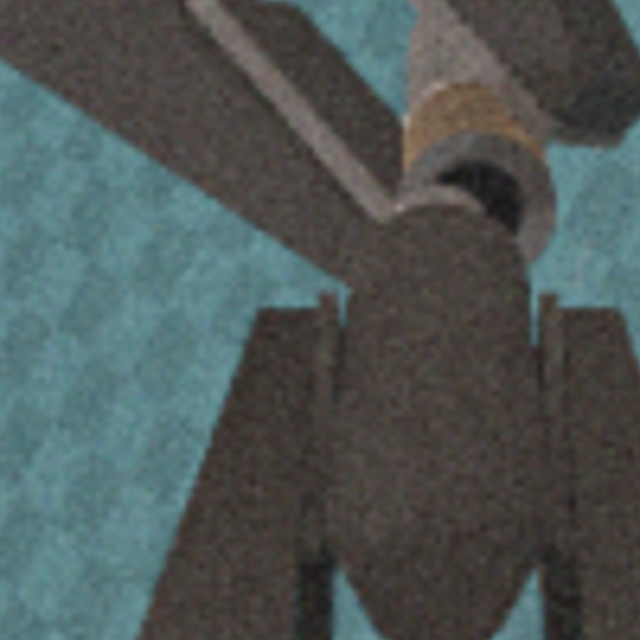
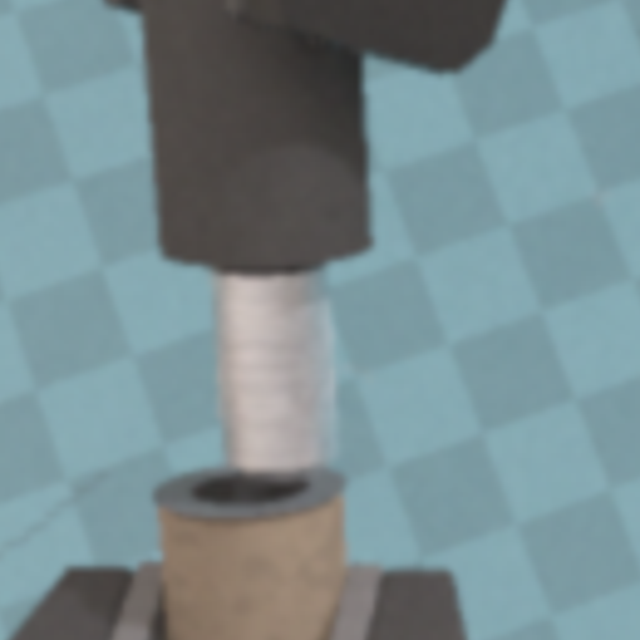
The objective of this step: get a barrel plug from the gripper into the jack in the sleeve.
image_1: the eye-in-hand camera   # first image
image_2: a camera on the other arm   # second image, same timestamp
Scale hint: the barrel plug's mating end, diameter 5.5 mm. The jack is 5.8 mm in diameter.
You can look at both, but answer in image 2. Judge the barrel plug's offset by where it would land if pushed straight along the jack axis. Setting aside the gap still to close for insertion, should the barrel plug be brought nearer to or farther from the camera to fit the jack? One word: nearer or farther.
farther

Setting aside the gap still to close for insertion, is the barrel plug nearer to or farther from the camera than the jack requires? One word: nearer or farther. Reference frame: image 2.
nearer

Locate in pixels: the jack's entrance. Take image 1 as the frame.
(476, 208)

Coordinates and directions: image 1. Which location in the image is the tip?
(439, 225)

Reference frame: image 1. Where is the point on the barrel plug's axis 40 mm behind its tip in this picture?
(438, 515)

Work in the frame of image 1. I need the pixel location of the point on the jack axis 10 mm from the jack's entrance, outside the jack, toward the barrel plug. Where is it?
(479, 265)

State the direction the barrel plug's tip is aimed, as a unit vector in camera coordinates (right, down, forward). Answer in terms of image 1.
[-0.01, -0.19, 0.98]

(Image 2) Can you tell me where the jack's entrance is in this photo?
(250, 488)

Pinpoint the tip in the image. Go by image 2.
(282, 471)

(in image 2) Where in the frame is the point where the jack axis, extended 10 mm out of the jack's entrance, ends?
(236, 291)

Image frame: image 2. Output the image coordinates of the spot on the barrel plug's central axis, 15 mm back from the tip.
(262, 165)

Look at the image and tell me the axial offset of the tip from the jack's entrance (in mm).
1.3 mm

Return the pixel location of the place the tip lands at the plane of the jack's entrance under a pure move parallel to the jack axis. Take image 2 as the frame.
(283, 496)

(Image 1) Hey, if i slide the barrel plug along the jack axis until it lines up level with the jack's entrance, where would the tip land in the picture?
(439, 218)
